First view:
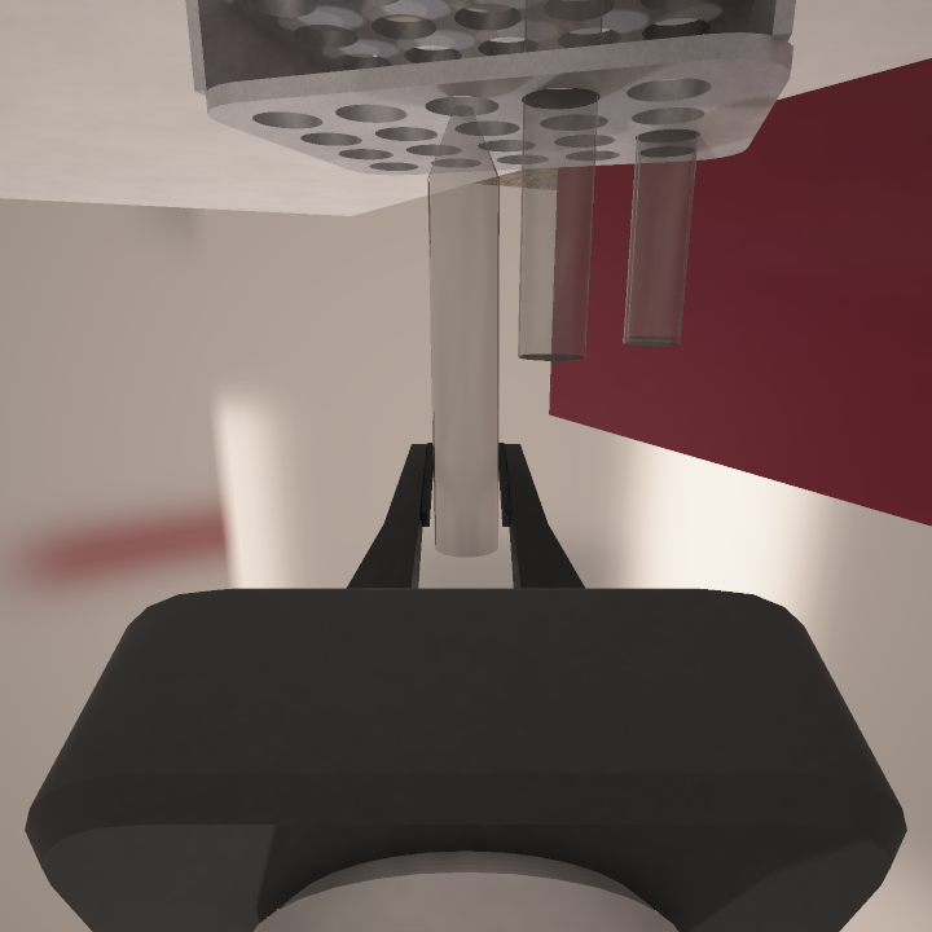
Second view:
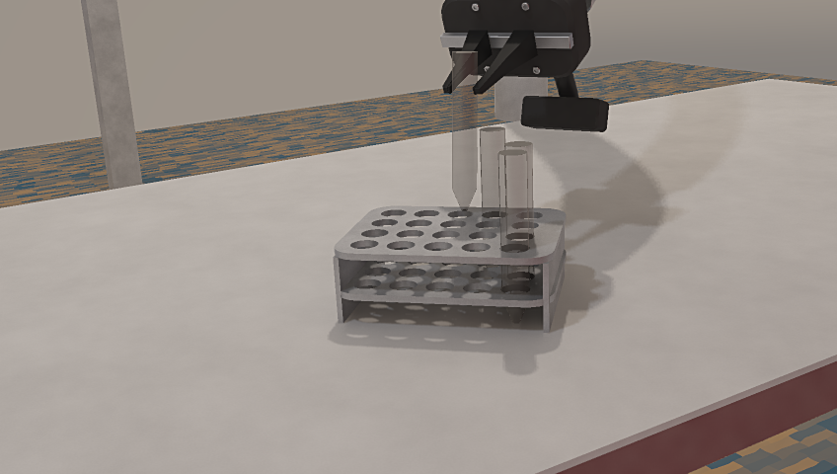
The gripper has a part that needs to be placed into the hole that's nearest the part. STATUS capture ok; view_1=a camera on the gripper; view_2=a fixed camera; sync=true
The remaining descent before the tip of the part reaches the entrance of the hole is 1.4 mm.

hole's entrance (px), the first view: x=462, y=106
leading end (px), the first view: x=462, y=108
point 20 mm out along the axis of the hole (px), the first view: x=462, y=208
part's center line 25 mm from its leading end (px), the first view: x=464, y=236
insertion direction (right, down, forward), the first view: [0.00, -0.96, -0.27]
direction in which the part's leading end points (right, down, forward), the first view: [-0.01, -0.98, -0.20]
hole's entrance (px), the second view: x=460, y=214
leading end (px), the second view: x=464, y=210
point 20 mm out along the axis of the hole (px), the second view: x=459, y=182
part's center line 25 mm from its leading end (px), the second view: x=464, y=169
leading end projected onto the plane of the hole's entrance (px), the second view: x=464, y=212
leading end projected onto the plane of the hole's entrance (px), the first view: x=462, y=100
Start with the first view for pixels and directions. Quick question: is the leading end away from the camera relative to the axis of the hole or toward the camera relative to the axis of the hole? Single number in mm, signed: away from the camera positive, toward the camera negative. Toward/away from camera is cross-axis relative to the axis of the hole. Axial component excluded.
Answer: -4.7
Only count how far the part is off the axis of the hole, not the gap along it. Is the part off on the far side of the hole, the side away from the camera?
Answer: No
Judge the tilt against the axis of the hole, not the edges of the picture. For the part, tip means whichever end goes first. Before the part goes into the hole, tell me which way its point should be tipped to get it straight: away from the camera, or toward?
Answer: Toward
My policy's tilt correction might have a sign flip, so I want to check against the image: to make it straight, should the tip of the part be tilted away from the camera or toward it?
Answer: The tip should be tilted toward the camera.
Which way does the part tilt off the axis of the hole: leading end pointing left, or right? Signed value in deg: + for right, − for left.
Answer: 0
